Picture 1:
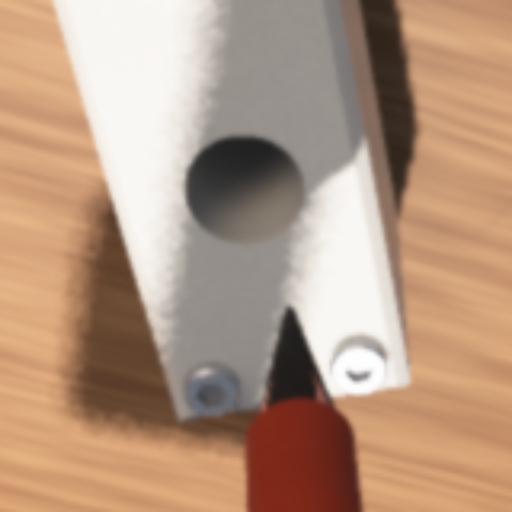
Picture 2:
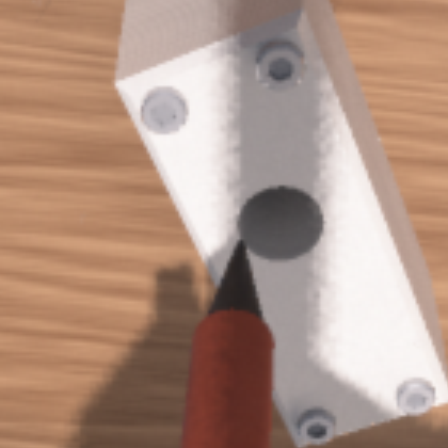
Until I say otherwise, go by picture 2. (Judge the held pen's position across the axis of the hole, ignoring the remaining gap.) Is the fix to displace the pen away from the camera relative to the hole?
Yes

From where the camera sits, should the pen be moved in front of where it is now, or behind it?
behind

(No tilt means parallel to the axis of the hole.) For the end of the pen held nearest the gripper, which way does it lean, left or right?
left

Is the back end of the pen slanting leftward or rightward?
It slants leftward.

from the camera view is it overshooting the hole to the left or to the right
to the left

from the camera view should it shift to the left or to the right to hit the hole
to the right
